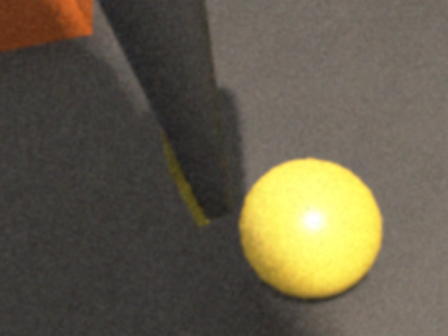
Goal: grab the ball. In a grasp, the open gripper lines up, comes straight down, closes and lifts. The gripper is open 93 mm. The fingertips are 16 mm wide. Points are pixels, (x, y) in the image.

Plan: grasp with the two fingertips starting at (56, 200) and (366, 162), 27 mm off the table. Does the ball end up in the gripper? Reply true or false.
false
